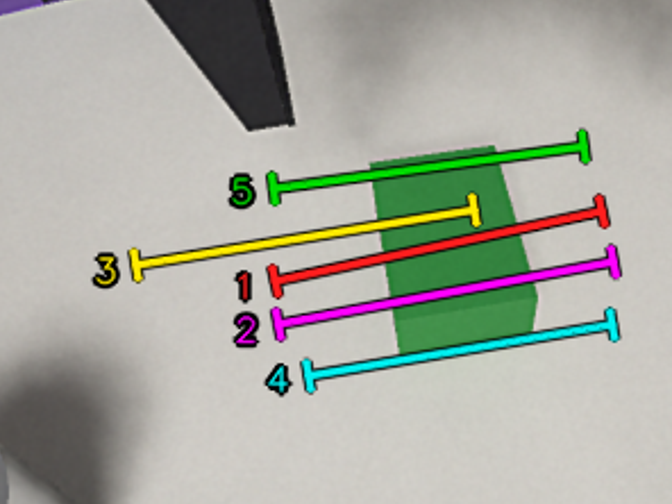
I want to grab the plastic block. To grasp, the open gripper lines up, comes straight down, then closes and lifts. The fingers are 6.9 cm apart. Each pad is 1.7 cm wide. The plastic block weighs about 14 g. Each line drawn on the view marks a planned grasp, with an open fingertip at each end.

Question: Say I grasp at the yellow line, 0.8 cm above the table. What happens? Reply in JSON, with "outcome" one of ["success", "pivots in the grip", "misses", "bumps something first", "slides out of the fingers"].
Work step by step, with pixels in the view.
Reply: Open fingertips: [135, 265] and [474, 210]
Way in: a finger hits the plastic block at [487, 219].
Answer: {"outcome": "bumps something first"}
